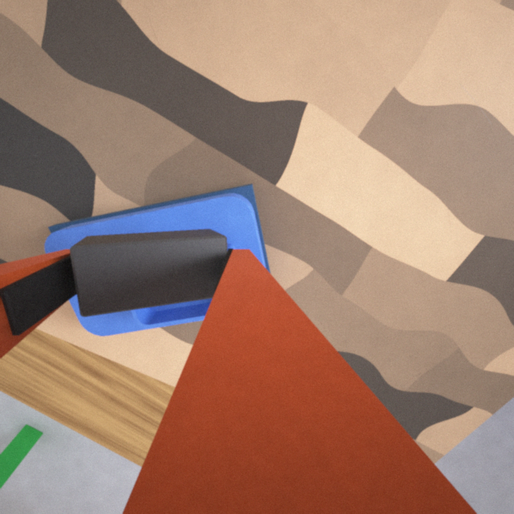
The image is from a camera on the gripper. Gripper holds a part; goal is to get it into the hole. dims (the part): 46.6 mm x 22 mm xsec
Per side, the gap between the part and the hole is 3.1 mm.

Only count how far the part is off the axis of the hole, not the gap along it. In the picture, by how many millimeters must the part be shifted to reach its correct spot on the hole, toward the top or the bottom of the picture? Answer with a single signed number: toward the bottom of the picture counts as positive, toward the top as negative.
+25.5 mm
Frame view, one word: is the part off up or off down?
up
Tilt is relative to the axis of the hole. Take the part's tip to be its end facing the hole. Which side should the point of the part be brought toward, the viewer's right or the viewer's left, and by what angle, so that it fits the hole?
The viewer's right, 23°
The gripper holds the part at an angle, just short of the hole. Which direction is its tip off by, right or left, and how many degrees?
Left, 23 degrees
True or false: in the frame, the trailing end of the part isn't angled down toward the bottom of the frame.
True
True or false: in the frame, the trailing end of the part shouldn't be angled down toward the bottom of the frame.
False
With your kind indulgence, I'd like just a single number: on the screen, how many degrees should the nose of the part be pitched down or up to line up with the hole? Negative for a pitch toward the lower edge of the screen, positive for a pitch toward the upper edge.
+9°
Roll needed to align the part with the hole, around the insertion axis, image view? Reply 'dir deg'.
ccw 12
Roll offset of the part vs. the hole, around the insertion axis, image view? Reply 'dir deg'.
cw 12
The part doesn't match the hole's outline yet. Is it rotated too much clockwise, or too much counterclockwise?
It's rotated too much clockwise.
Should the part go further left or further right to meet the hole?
right
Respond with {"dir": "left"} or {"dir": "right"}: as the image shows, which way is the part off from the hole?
{"dir": "left"}
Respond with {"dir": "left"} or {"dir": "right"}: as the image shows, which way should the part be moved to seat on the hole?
{"dir": "right"}
